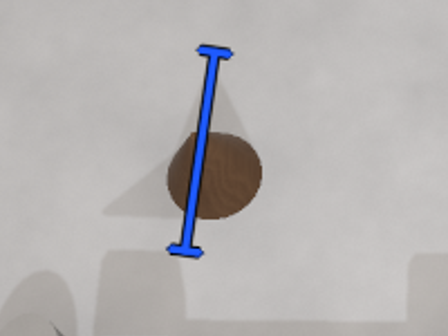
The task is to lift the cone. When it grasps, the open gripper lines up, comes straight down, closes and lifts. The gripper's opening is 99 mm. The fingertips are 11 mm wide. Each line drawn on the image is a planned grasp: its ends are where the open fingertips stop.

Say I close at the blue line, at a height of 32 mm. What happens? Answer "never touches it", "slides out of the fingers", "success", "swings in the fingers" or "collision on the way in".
success
